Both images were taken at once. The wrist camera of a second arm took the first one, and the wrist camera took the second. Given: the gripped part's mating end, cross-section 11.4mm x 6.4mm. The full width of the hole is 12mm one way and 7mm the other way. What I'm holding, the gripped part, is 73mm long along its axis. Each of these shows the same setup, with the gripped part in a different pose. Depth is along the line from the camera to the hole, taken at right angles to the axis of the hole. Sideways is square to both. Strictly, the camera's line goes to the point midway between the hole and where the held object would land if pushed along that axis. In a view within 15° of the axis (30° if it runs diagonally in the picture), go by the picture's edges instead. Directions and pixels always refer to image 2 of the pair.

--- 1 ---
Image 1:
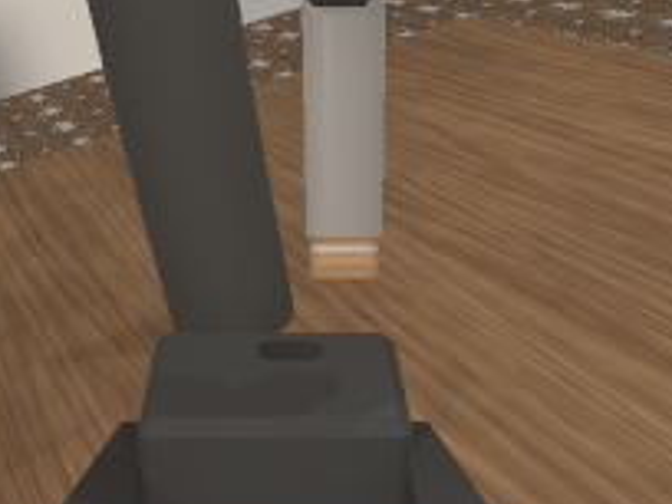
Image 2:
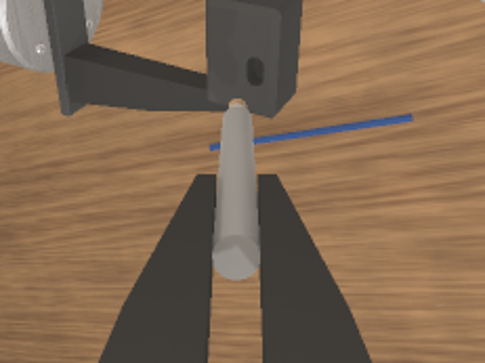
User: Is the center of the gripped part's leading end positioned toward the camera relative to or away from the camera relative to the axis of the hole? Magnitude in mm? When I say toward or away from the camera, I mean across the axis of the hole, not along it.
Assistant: away, 7.1 mm
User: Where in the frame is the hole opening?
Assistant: (254, 72)

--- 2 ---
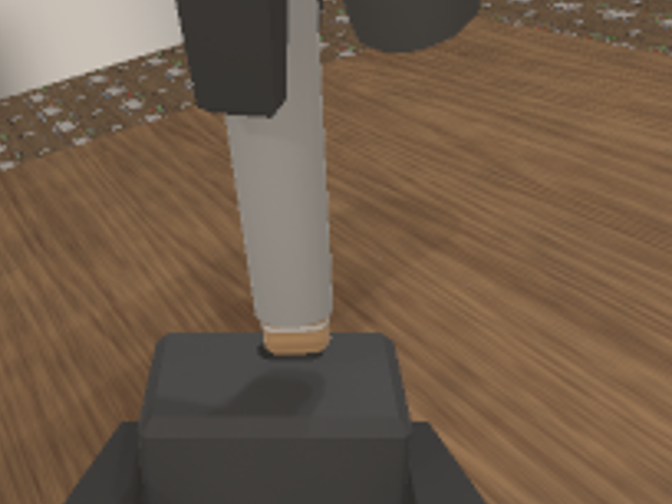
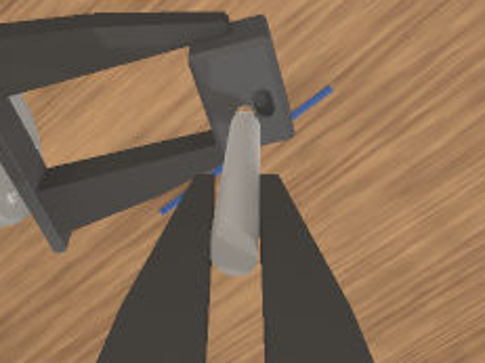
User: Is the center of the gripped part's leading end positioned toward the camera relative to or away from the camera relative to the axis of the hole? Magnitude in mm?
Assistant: away, 2.2 mm
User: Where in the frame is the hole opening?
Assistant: (263, 103)

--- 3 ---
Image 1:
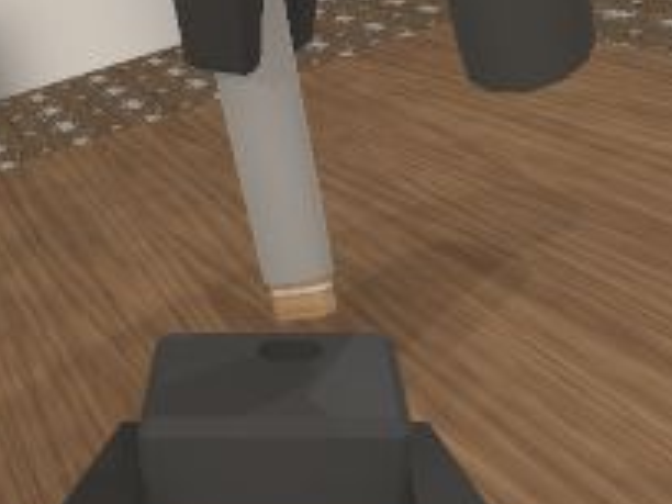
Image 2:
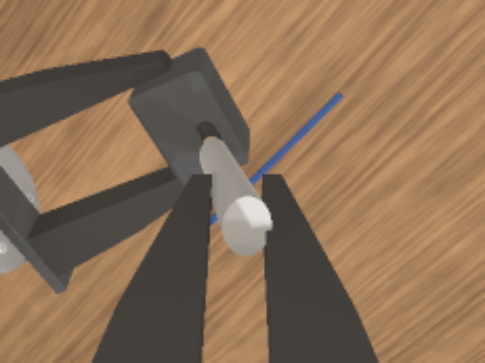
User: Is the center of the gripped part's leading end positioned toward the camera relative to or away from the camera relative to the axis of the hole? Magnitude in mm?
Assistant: away, 2.3 mm
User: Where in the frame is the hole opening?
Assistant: (209, 134)
